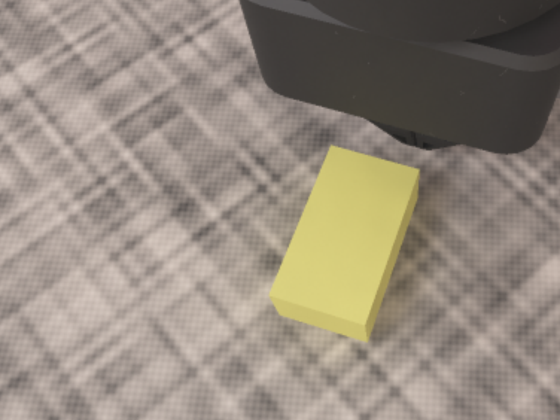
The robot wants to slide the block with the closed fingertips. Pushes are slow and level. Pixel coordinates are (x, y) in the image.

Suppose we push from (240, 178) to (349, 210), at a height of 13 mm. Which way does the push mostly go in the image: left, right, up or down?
right

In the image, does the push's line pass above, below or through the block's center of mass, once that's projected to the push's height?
Above it

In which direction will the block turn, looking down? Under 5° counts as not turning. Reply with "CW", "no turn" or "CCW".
CW
